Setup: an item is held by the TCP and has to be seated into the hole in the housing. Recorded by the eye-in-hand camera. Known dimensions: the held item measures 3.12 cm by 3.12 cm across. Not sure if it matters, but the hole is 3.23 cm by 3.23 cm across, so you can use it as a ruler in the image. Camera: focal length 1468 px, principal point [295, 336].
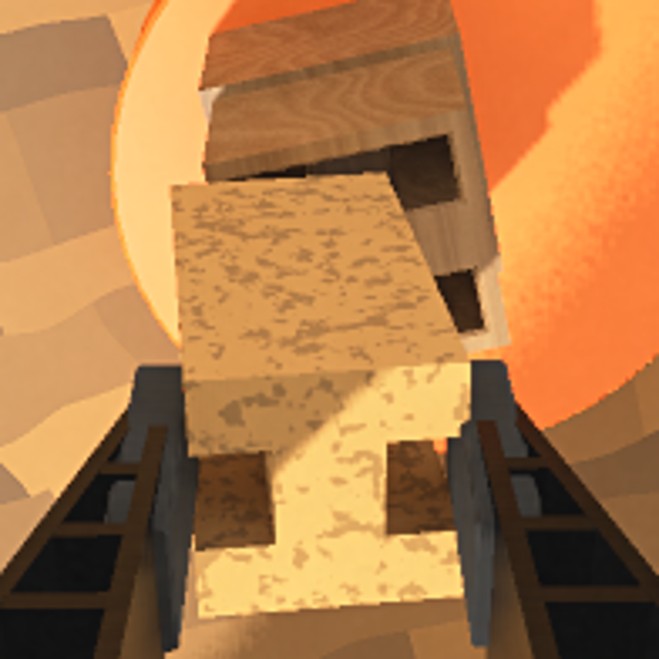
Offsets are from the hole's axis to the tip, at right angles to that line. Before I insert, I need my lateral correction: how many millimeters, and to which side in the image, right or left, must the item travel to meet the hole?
12 mm, right
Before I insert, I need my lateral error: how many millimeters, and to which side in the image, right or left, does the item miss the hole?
12 mm, left
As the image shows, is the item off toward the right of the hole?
No
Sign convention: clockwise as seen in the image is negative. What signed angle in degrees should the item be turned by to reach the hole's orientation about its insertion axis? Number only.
11.8
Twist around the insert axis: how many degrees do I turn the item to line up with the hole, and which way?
11.8°, counterclockwise
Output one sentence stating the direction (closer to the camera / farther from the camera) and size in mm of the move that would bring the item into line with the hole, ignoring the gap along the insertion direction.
Move it 2 mm closer to the camera.
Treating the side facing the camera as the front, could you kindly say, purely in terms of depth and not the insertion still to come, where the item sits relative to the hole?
Behind it
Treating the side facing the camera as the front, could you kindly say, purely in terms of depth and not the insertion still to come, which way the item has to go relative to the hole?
Toward the front
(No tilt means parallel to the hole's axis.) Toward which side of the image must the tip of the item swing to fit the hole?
Right
